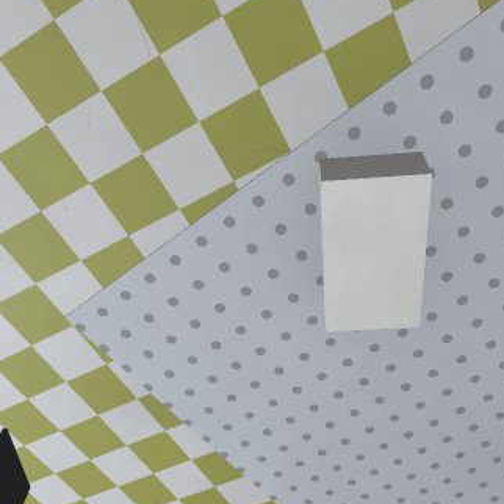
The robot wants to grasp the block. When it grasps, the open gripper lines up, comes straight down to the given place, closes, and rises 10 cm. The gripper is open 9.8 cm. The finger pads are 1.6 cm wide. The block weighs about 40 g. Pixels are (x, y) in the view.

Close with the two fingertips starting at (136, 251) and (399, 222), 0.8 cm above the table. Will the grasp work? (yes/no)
no
